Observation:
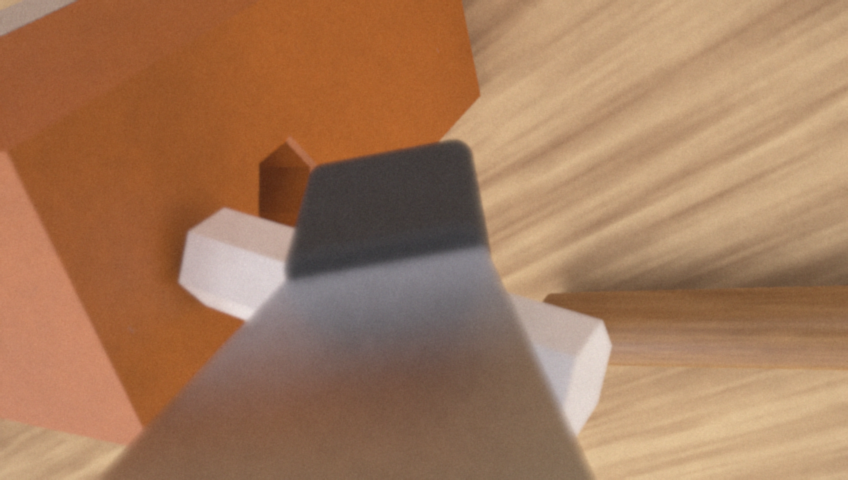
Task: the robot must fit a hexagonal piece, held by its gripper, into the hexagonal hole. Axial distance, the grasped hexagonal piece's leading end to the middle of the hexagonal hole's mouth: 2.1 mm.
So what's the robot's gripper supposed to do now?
Tilt the hexagonal piece's rear end 11 degrees up in the image, pivoting on its leading end. Twist it 2 degrees counterclockwise, as seen from its rear end. Move the hexagonal piece 8 mm up in the image and 15 mm farther from the camera. Then guide it straight in.
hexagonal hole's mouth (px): (288, 190)
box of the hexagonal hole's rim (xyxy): [261, 143, 314, 236]
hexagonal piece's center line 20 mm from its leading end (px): (370, 308)
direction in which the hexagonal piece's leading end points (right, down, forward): [-0.85, -0.24, 0.47]
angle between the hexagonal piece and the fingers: 58 degrees
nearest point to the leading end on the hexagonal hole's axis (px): (303, 190)
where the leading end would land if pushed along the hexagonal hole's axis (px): (199, 255)
